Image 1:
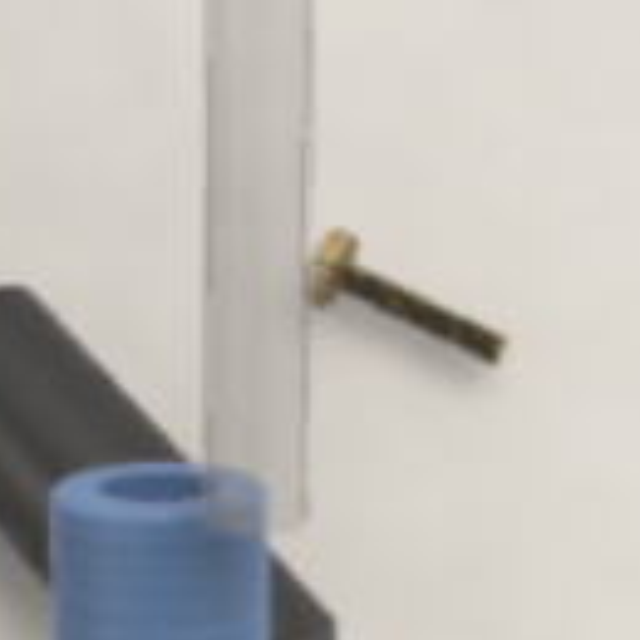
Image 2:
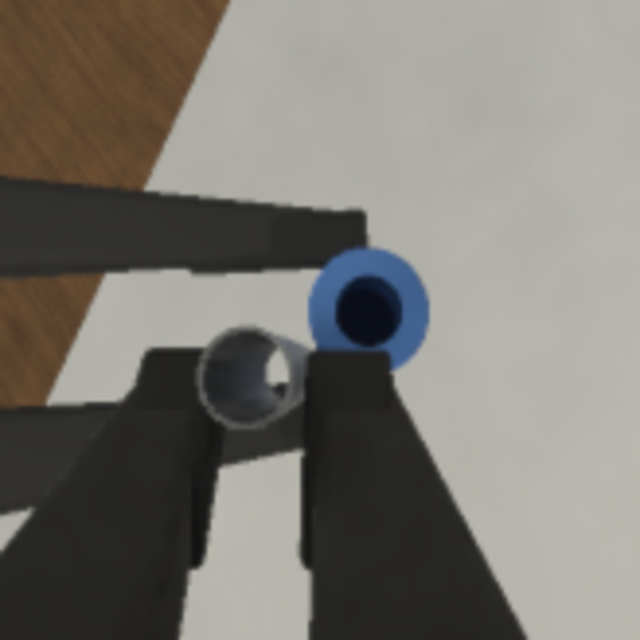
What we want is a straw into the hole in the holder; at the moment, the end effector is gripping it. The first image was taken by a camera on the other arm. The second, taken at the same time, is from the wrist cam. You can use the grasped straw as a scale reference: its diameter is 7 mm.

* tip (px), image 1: [254, 520]
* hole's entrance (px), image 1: [159, 486]
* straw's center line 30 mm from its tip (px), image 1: [258, 56]
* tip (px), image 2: [291, 372]
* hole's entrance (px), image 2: [368, 311]
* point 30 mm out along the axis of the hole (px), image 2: [374, 298]
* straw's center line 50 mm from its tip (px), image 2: [272, 374]
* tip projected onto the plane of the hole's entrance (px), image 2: [291, 372]
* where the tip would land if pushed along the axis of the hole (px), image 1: [254, 523]

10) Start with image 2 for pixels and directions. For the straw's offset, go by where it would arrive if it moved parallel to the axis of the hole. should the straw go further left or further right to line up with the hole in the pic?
further right

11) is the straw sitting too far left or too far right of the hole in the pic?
too far left

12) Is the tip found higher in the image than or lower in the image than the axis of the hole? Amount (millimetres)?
lower, 7 mm

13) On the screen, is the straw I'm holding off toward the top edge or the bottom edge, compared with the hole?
bottom
